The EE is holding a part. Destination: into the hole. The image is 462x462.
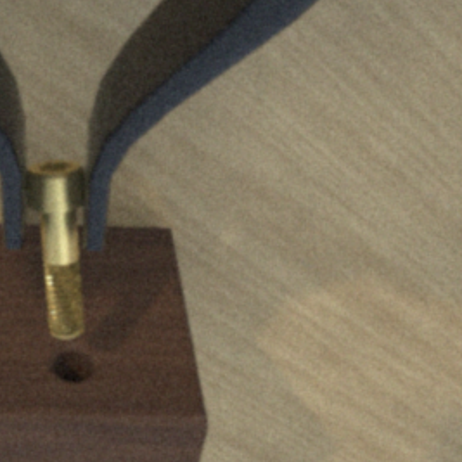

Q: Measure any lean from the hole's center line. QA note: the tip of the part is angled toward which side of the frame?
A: Right
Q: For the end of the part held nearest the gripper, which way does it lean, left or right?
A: left
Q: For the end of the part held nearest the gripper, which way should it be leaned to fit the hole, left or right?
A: right
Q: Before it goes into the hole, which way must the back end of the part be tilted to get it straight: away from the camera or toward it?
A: The back end must be tilted 17° toward the camera.
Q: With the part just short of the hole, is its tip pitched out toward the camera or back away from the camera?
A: Out toward the camera
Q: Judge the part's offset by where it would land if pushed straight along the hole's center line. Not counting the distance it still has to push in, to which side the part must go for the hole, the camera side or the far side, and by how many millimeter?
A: To the far side, 1.8 mm.
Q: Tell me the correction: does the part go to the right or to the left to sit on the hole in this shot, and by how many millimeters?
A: To the right, 1.5 millimeters
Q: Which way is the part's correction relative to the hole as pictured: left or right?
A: Right
